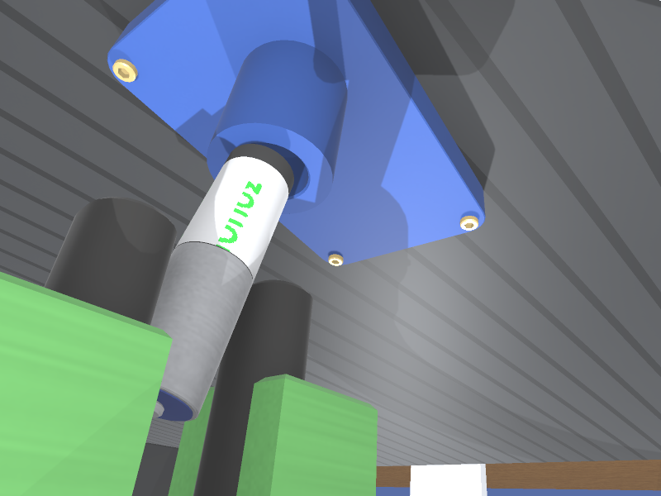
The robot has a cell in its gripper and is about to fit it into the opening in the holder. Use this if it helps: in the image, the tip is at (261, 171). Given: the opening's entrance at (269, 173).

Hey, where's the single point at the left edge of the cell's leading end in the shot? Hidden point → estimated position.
(228, 158)
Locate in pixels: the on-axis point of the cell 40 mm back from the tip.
(178, 338)
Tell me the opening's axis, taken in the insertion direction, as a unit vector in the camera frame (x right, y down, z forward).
[0.13, -0.82, 0.56]
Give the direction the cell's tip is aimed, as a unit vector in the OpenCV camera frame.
[0.22, -0.74, 0.63]
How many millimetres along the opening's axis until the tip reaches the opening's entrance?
2.3 mm
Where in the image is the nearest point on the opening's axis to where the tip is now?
(267, 181)
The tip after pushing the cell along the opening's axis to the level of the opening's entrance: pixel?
(263, 163)
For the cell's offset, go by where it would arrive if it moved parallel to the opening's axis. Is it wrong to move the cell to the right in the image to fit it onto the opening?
No
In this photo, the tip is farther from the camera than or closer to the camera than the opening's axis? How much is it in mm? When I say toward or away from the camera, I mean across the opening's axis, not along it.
closer, 2.5 mm
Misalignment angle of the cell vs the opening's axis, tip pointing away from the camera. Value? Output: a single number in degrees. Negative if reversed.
4.1
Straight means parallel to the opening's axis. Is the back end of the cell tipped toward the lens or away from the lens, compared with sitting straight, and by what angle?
Toward the lens, 4.1°
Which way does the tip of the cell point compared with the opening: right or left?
Right
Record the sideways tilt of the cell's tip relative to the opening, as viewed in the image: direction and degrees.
Right, 6.6°
